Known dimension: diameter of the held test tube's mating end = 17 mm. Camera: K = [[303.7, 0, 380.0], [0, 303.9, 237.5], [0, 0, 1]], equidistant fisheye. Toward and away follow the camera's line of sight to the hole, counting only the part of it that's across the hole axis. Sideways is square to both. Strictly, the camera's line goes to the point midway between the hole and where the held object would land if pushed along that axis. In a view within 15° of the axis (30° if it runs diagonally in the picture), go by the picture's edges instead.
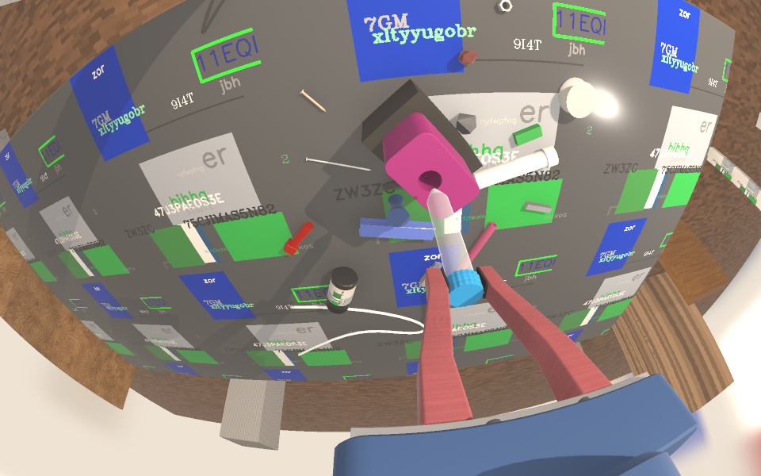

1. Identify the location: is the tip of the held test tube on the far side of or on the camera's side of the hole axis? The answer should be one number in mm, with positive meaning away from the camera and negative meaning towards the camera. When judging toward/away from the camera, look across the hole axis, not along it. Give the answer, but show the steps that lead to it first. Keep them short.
Leading end at (434, 190), hole at (430, 181)
Gap along the axis ≈ 14.2 mm
Pushed straight in, it lands at (431, 181)
Its miss has a component of 0.4 px away from the camera
Scale that way ≈ 1.0 px/mm
Offset = 0.4 / 1.0 = 0.4 mm
So: 0.4
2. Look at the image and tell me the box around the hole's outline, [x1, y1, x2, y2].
[417, 170, 442, 191]
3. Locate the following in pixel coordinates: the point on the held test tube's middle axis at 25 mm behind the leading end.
(440, 209)
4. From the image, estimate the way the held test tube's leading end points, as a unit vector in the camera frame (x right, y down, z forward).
[-0.04, -0.67, 0.74]
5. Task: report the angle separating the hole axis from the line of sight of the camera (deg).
33
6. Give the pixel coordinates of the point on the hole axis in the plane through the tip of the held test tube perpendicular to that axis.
(432, 190)
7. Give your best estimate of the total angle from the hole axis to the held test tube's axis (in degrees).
0
